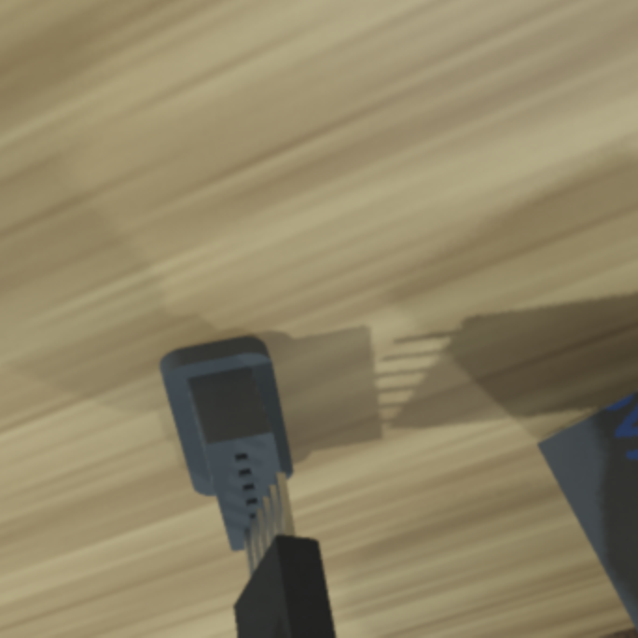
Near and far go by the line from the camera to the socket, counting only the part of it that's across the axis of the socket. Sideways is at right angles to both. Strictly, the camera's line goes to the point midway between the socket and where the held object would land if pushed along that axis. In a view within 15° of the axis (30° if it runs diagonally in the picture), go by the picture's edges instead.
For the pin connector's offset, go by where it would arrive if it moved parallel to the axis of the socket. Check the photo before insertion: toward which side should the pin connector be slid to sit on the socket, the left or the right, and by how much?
The left, 1 mm

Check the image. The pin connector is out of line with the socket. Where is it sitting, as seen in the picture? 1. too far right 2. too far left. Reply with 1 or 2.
1

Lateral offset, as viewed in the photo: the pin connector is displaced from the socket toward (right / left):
Right

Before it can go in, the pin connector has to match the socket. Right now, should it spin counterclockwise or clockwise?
counterclockwise

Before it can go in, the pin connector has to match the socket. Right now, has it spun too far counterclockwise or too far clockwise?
clockwise

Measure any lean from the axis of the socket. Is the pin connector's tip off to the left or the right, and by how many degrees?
The right, 9°

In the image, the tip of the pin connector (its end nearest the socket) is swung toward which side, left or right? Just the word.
right

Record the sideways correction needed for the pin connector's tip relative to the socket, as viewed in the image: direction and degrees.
Left, 9°

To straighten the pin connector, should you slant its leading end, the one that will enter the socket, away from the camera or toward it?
away
